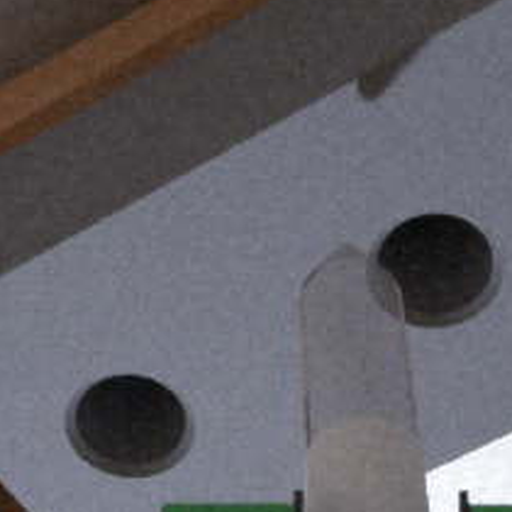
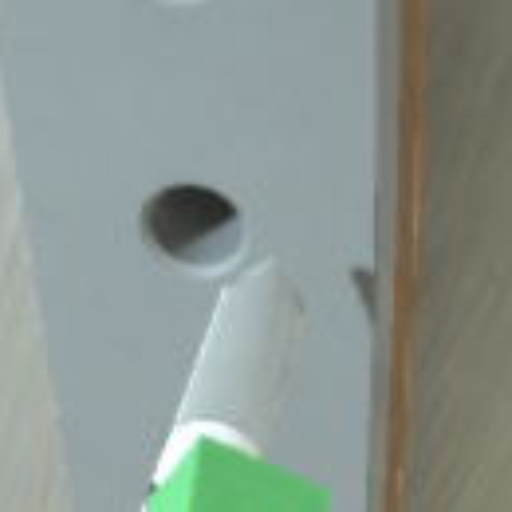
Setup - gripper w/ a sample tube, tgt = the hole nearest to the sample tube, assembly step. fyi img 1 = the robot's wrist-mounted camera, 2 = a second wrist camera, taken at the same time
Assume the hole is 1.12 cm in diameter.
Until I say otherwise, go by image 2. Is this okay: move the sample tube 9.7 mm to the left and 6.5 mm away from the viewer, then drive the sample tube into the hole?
Yes. It's already straight, so go ahead.
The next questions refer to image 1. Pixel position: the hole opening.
(435, 269)
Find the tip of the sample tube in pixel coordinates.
(345, 253)
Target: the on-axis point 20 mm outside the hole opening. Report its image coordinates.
(446, 390)
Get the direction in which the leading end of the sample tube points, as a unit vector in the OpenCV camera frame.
[-0.04, -0.58, 0.82]
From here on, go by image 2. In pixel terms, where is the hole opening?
(194, 231)
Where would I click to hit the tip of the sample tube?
(275, 265)
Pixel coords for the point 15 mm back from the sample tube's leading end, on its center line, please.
(247, 352)
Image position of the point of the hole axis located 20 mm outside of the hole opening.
(155, 333)
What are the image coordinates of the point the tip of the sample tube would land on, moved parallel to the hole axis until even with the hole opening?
(290, 214)
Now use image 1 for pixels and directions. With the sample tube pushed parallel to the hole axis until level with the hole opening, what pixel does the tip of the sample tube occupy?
(344, 196)
